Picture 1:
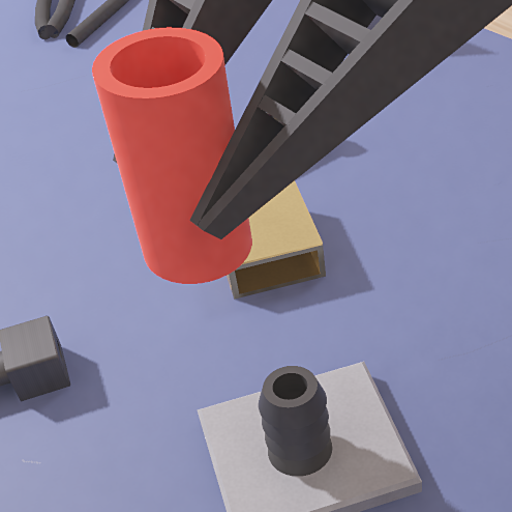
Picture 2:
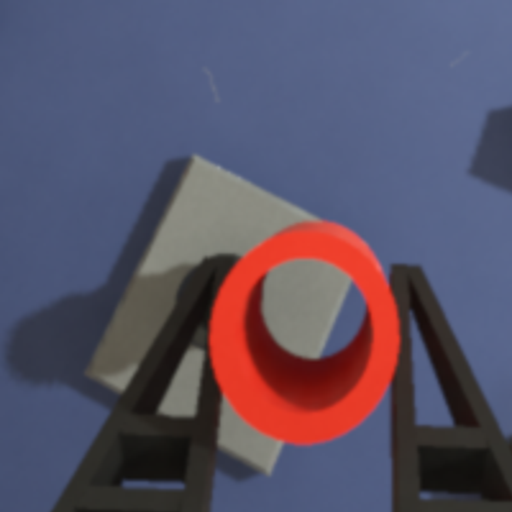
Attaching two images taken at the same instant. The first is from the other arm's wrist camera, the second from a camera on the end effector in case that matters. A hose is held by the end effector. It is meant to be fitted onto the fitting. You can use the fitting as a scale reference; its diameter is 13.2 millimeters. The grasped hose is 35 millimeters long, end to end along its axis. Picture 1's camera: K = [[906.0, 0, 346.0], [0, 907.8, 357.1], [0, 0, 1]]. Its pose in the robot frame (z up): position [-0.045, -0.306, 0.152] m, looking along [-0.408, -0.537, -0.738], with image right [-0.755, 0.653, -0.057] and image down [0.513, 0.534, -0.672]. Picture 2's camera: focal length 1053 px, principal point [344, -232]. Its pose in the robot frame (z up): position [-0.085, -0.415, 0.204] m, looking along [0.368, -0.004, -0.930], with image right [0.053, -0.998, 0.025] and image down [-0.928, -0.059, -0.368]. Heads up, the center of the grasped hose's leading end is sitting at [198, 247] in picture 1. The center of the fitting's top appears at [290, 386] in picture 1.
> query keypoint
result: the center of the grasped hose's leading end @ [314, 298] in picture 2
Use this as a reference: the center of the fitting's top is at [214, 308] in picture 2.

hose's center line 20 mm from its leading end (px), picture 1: [177, 150]
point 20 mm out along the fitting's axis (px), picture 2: [200, 324]
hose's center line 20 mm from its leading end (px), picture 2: [309, 316]
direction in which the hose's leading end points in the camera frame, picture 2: [0.00, 0.37, 0.93]
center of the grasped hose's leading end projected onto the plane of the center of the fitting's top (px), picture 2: [314, 280]
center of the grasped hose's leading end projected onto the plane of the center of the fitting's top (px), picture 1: [223, 355]
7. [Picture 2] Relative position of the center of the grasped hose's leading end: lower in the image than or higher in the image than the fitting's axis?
higher
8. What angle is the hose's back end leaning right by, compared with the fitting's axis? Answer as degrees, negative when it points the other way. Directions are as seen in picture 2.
-1
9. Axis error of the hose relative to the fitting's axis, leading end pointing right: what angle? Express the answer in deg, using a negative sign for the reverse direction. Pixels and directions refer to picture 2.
1
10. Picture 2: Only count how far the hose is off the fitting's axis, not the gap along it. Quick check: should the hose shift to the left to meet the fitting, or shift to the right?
It should shift to the left.
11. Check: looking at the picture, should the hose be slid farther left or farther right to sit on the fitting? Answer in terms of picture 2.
Farther left
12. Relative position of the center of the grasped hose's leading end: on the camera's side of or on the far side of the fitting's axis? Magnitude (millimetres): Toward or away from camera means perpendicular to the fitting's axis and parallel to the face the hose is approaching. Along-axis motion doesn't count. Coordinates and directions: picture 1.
far side, 11.0 mm
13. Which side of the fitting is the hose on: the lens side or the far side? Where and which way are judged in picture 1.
the far side
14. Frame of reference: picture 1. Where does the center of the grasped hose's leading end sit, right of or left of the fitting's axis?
left
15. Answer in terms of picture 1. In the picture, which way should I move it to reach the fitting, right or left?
right
